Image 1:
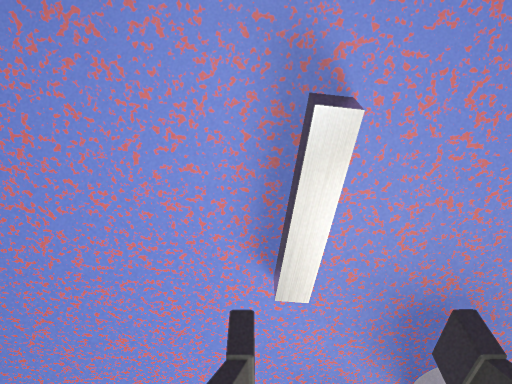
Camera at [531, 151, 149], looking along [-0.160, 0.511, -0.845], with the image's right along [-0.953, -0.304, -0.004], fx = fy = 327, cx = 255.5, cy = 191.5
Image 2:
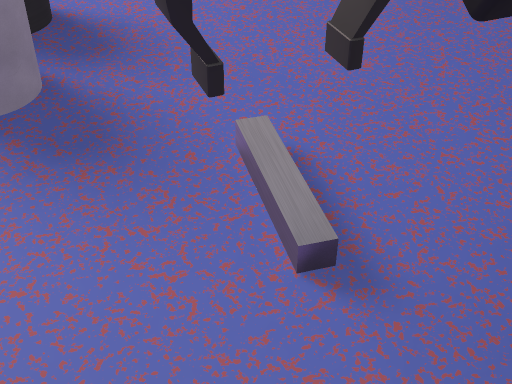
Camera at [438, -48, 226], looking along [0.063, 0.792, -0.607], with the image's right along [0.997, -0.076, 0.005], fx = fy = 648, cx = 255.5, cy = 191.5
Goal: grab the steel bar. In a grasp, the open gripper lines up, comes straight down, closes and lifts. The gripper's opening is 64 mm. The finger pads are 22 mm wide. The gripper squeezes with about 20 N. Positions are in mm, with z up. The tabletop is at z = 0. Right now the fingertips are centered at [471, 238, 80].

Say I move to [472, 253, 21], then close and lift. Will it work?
No.

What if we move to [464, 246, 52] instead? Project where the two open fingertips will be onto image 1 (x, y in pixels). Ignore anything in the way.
[263, 288] and [411, 288]

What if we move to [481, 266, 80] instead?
[206, 370] and [372, 370]

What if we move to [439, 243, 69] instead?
[327, 331] and [489, 331]
